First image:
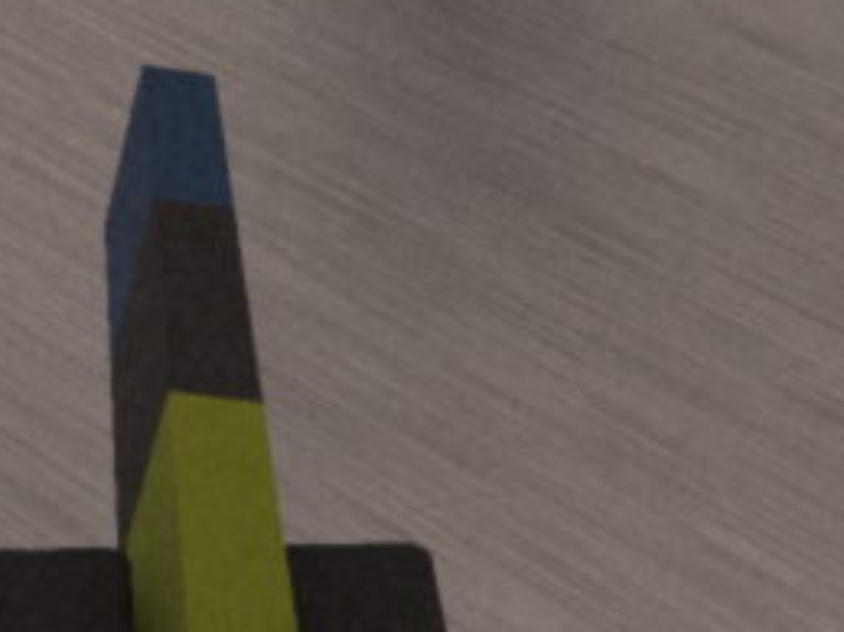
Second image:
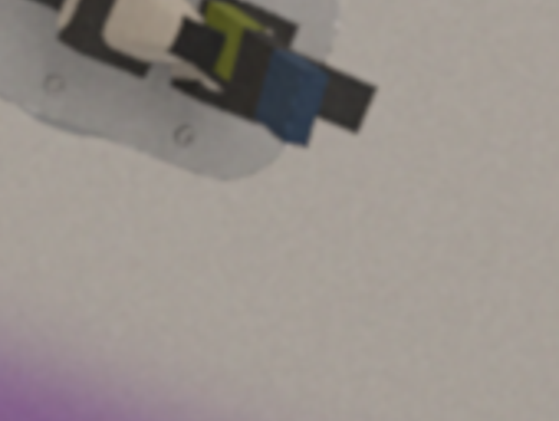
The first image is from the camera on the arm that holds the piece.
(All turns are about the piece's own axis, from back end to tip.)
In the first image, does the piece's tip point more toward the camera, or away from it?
Away
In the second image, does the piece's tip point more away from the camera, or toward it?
Toward
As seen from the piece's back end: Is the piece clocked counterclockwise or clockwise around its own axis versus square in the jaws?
Clockwise
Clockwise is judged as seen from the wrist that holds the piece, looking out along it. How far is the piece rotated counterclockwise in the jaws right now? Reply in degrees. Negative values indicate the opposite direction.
-11
